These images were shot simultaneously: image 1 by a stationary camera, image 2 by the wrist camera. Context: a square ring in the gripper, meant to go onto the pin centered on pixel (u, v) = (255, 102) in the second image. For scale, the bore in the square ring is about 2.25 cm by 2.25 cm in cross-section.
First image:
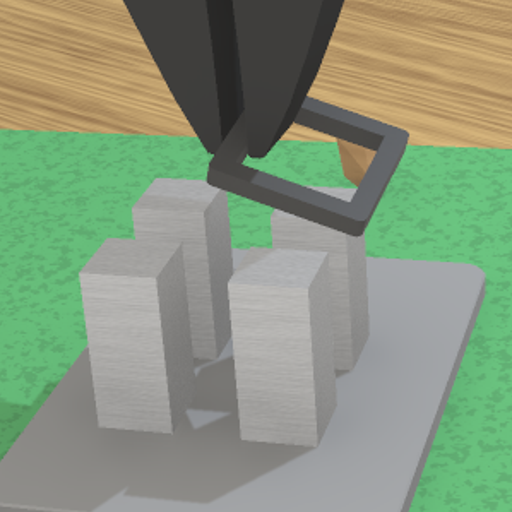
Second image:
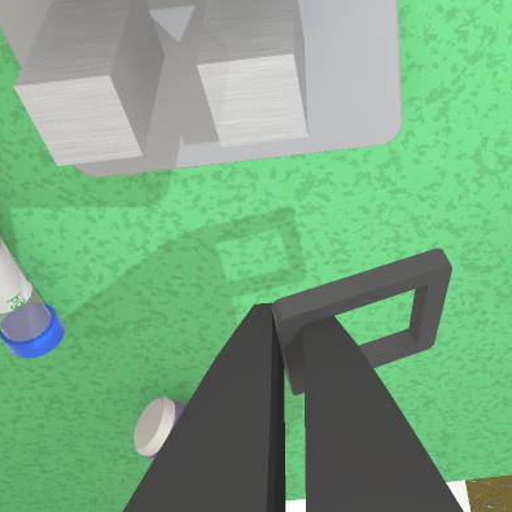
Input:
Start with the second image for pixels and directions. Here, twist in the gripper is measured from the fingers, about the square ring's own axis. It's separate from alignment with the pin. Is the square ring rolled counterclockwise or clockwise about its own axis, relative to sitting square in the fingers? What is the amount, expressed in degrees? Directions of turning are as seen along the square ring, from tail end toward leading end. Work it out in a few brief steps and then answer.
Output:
Across its leading end, its midline runs from (279, 344) to (433, 292)
Square in the fingers, that would run from (279, 345) to (433, 291)
So it's rolled about 2° clockwise
So: clockwise, 2°
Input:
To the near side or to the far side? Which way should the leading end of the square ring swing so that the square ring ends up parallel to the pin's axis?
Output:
far side
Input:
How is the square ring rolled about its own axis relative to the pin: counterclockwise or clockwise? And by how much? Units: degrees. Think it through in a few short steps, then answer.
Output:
Across its leading end, its midline runs from (279, 344) to (433, 292)
Matched to the pin, that would run from (279, 346) to (433, 290)
So it's rolled about 3° clockwise
So: clockwise, 3°
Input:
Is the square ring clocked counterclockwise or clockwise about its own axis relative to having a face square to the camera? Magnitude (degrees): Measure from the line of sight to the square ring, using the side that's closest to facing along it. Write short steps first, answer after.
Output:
Across its leading end, its midline runs from (279, 344) to (433, 292)
Square to the camera, that would run from (282, 351) to (433, 284)
So it's rolled about 12° clockwise
So: clockwise, 12°
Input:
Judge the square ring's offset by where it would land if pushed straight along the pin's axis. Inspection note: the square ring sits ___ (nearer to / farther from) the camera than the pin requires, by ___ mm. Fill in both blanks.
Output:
Farther from, 22.6 mm
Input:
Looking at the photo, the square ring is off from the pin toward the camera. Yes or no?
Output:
No
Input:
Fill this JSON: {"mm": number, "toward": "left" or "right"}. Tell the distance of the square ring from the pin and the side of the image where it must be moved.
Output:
{"mm": 17.9, "toward": "left"}
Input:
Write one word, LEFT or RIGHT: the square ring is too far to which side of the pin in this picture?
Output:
RIGHT
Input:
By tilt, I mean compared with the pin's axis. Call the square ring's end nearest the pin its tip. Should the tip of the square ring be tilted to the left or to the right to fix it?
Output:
The tip should be tilted to the right.
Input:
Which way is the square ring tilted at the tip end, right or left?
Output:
Left
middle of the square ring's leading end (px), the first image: (308, 165)
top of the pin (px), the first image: (278, 267)
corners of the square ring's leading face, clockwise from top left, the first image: (260, 97), (406, 148), (360, 240), (203, 184)
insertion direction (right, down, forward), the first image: [0.05, 0.89, 0.44]
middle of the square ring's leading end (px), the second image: (358, 318)
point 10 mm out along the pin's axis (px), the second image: (254, 134)
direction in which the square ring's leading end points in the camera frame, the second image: [-0.37, -0.83, 0.42]
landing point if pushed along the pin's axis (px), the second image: (347, 195)
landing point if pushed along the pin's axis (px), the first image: (318, 327)
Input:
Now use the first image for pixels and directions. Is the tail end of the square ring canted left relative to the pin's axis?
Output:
no
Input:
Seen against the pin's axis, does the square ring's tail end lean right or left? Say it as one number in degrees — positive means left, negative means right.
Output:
-12
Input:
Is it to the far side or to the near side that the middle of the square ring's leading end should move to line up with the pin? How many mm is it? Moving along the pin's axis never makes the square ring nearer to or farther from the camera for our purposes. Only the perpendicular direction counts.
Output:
far side, 27.9 mm
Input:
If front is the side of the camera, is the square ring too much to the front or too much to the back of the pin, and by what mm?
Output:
Too much to the front, 27.9 mm.
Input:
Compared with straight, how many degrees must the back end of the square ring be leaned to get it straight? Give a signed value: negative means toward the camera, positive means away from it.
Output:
+16°
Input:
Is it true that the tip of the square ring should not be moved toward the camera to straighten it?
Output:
No
